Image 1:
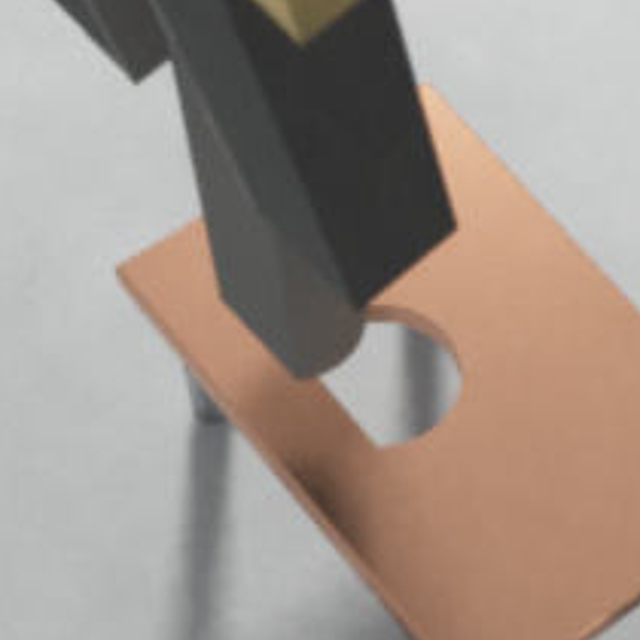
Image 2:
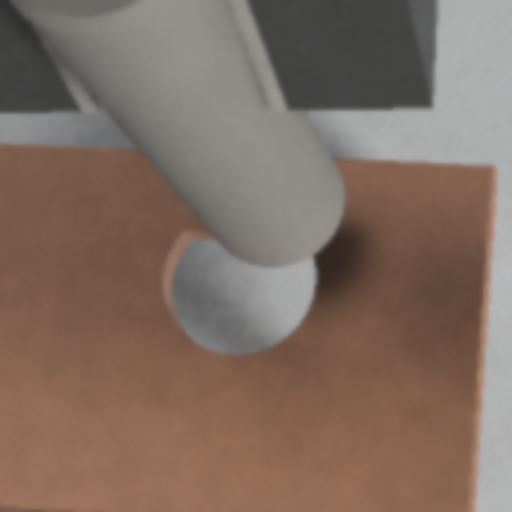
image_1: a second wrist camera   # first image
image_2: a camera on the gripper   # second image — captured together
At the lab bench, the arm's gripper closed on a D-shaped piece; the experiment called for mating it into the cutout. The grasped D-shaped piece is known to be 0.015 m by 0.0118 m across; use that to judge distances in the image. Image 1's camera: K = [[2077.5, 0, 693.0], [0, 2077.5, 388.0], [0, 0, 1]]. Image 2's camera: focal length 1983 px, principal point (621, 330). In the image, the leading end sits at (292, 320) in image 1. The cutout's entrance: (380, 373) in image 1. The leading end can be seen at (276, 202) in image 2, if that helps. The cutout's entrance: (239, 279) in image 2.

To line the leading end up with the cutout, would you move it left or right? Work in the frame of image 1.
Right
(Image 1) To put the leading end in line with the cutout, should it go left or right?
Right
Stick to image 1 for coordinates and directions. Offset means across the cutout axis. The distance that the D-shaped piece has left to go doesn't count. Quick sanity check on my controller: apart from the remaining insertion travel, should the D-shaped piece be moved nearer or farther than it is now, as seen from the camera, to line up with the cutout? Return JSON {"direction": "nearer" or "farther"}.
{"direction": "nearer"}
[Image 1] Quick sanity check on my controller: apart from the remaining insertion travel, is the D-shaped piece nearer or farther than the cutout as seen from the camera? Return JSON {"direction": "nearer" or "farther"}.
{"direction": "farther"}
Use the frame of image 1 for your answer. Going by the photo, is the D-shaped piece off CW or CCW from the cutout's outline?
It's off 3° CCW.
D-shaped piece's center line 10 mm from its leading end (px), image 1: (285, 270)
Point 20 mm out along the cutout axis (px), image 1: (375, 275)
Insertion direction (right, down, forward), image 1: [-0.11, 0.47, 0.87]
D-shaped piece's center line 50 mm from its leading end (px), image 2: (159, 33)
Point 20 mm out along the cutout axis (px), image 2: (198, 235)
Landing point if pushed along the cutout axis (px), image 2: (293, 226)
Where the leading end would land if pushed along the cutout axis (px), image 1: (298, 369)
